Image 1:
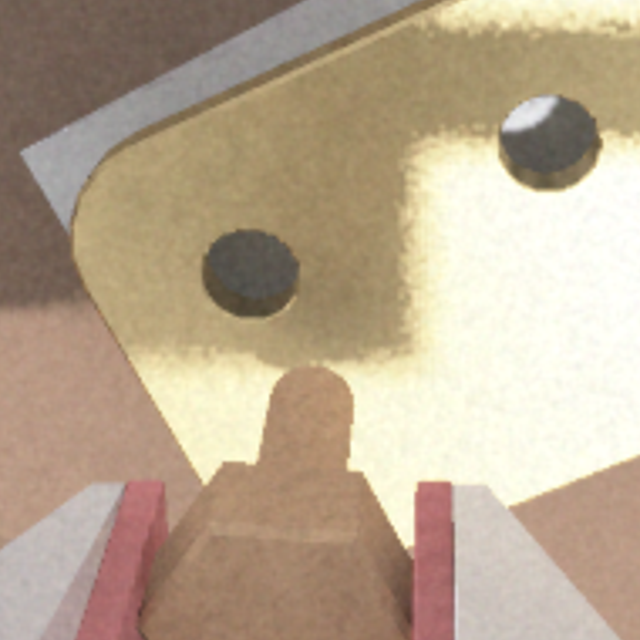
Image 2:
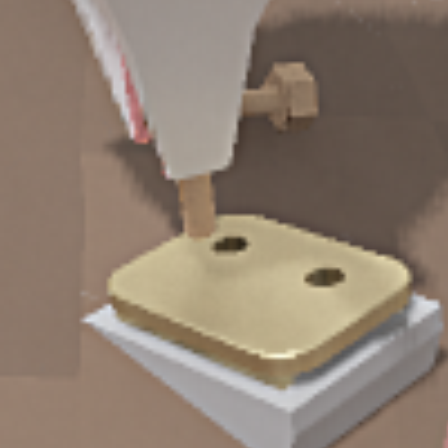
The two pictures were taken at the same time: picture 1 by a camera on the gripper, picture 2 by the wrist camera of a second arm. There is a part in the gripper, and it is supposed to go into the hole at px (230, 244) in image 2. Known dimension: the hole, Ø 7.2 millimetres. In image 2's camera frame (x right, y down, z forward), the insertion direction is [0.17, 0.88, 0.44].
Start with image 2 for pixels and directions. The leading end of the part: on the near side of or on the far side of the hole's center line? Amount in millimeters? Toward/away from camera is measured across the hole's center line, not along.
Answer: Near side, 7 mm

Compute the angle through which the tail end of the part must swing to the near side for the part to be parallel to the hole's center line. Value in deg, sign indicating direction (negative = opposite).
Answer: -1
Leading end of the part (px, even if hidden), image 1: (312, 400)
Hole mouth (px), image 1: (250, 275)
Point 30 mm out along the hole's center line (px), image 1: (191, 478)
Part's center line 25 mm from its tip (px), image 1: (283, 596)
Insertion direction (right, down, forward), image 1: [0.01, -0.39, 0.92]
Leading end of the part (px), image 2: (201, 232)
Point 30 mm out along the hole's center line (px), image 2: (211, 100)
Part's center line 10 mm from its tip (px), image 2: (194, 184)
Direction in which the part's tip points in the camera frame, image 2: [0.17, 0.88, 0.45]
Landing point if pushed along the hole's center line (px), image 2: (205, 263)
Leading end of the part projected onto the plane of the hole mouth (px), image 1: (319, 360)
